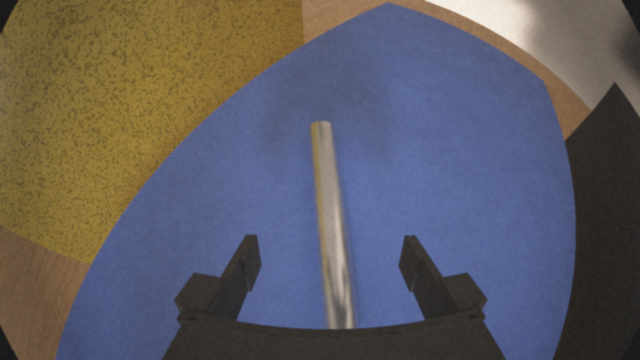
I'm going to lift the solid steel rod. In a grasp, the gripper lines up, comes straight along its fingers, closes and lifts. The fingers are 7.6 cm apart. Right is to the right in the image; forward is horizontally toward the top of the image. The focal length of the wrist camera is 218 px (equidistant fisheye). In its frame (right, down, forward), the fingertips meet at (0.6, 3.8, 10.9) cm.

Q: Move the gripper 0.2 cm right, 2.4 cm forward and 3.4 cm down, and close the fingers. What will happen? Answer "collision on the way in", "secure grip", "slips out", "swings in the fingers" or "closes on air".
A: secure grip
